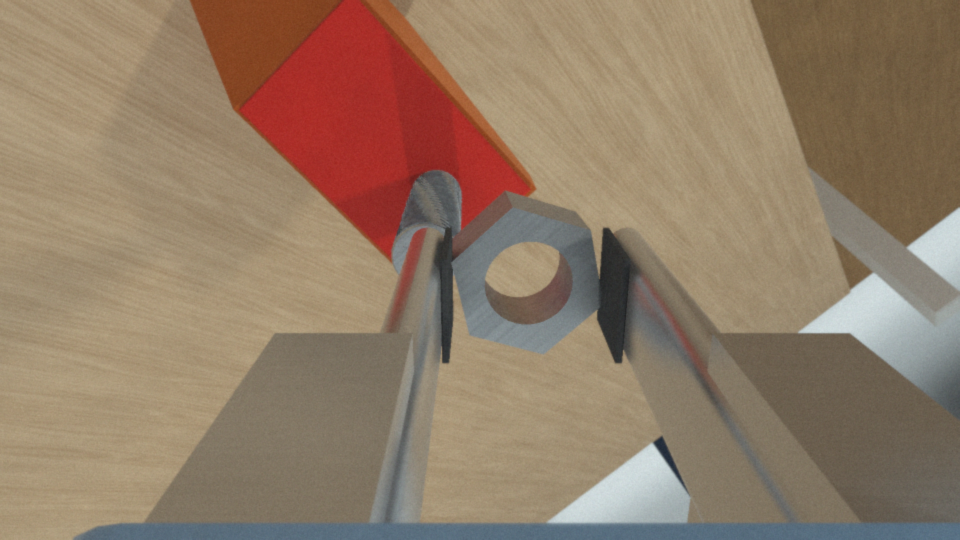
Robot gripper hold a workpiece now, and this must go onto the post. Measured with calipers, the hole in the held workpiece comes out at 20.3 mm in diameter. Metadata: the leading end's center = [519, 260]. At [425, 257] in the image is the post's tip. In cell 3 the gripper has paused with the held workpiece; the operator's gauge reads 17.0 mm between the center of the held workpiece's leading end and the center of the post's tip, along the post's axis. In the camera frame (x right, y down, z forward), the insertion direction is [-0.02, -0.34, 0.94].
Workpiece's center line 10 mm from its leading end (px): [524, 273]
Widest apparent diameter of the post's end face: 65 px
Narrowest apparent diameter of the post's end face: 61 px
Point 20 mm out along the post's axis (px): [421, 282]
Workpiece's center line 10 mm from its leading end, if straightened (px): [523, 273]
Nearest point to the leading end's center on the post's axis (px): [422, 278]
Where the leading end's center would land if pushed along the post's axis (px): [514, 240]
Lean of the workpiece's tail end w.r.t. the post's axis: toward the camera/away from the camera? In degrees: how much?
0.0°
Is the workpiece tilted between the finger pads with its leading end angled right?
No
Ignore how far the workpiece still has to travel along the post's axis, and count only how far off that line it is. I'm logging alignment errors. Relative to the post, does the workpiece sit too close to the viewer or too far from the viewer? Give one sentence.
It sits too close to the viewer.
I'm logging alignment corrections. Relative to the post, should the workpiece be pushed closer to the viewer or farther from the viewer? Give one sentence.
It should be pushed farther from the viewer.
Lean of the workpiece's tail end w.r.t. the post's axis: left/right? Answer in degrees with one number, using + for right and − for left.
2.3
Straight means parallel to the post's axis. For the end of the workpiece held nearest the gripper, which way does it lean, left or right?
right
